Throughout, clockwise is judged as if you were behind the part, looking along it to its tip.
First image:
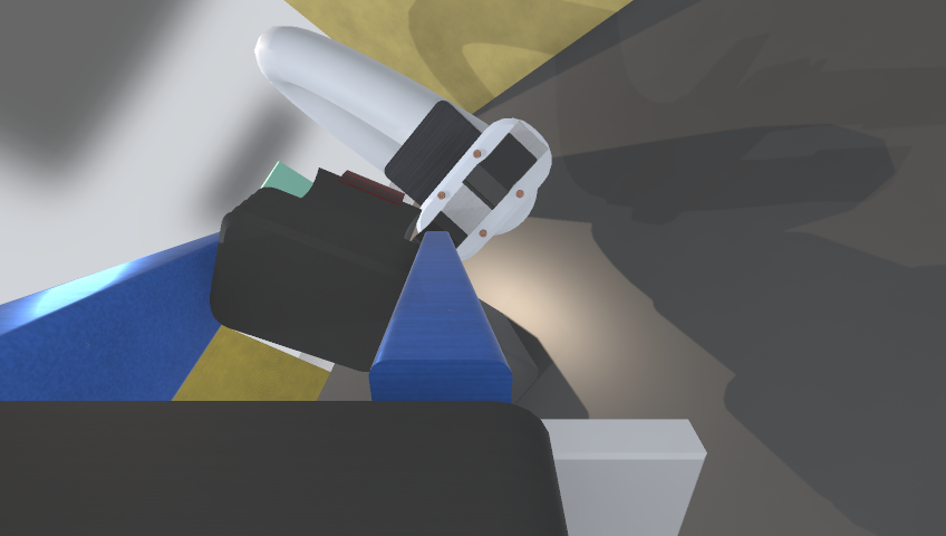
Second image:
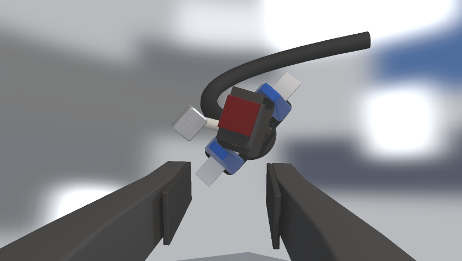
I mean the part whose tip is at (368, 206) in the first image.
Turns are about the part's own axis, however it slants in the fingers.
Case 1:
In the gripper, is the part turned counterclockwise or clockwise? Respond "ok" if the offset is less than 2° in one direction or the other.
Clockwise
